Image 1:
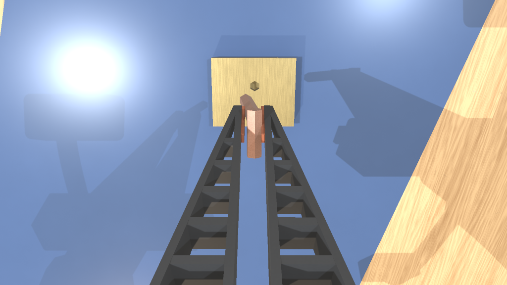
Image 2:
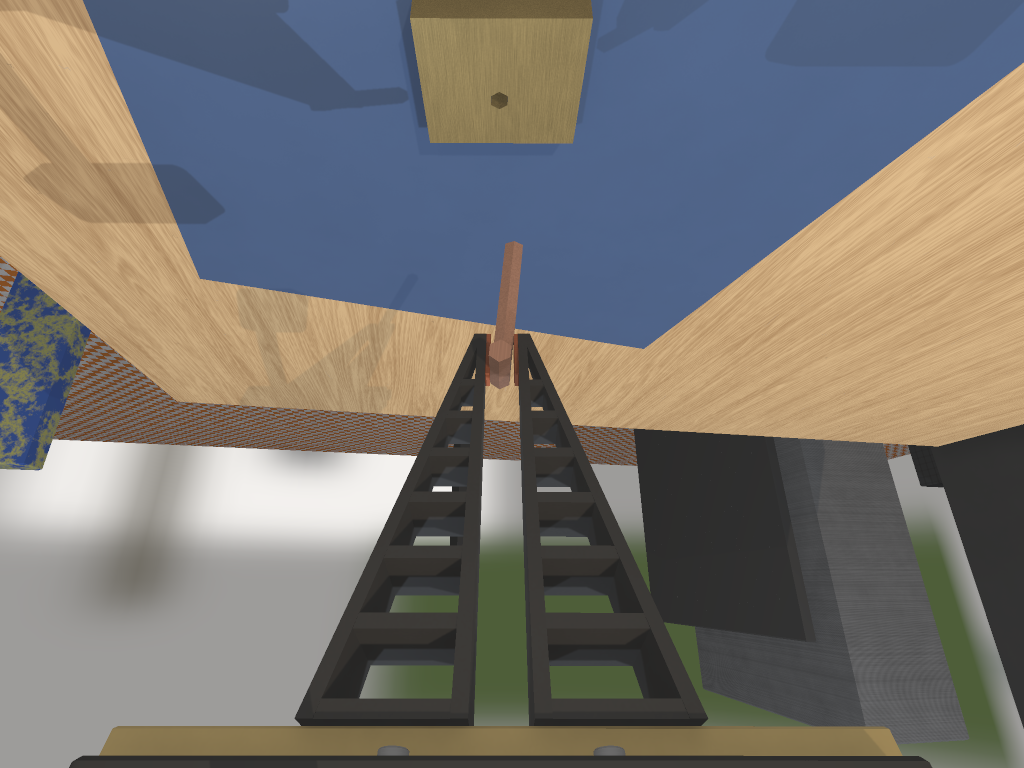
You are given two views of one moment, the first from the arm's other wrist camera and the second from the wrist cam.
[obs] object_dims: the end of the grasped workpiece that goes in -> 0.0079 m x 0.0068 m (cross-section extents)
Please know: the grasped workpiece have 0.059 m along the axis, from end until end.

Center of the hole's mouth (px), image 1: (254, 86)
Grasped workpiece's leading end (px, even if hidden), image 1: (245, 99)
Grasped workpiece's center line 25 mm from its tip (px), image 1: (248, 106)
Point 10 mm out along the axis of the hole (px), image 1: (254, 87)
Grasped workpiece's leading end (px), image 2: (514, 246)
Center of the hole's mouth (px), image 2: (499, 100)
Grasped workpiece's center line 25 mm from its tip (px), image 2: (508, 301)
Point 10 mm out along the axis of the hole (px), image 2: (499, 116)
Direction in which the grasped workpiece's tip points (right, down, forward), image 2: [0.10, -0.92, 0.37]
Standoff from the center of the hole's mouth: 79 mm
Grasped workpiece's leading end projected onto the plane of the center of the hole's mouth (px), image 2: (512, 101)
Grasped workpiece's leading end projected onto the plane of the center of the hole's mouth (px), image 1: (247, 85)

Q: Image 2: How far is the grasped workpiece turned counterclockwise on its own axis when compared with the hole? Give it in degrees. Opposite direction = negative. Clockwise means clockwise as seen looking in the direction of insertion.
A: 0

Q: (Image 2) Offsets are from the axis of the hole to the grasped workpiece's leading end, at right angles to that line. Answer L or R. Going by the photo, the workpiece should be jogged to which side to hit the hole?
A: L

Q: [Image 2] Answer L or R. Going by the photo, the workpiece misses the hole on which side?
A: R

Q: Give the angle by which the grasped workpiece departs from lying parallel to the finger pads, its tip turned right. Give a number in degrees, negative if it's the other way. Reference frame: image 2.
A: 5

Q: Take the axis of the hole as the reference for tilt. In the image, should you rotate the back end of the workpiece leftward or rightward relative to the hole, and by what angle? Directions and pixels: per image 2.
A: Rightward, 5°

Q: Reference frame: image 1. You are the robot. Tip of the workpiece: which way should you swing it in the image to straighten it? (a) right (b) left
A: a
